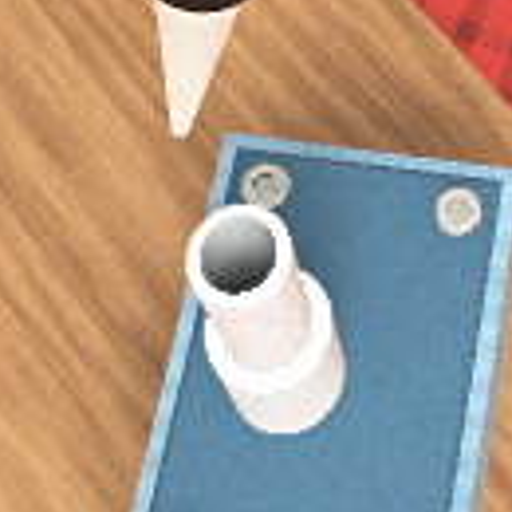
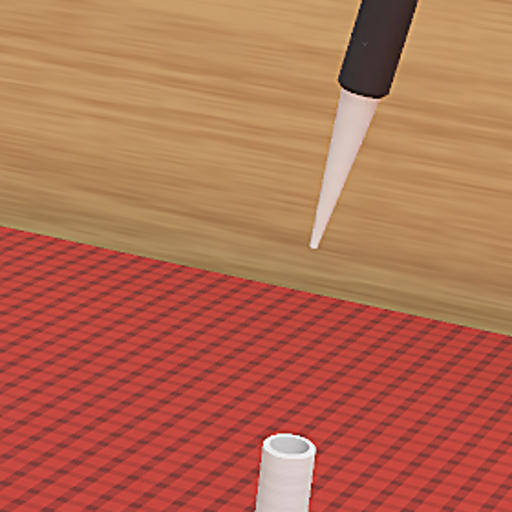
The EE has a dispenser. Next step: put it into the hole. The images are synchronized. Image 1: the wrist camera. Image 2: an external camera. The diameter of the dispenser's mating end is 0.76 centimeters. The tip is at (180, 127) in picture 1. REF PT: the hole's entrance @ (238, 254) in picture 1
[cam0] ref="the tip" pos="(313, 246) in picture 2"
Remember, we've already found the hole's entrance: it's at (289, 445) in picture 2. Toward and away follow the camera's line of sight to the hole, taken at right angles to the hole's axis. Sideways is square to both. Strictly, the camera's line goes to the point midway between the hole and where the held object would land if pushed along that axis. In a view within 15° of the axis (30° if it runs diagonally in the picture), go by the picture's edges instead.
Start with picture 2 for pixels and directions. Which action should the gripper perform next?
Tilt the dispenser's tail end 10 degrees left and 5 degrees to the near side, pivoting on its tip. Move the dispenser 1 mm to the far side. Then slide it straight in.
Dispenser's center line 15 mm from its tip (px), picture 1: (190, 54)
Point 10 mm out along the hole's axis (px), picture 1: (227, 228)
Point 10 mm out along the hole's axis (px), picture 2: (294, 401)
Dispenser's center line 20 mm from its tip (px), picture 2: (343, 151)
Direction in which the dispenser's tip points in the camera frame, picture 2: [-0.22, 0.90, 0.38]
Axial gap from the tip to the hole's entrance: 44 mm
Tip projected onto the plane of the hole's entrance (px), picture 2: (289, 447)
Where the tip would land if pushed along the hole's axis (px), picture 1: (237, 262)
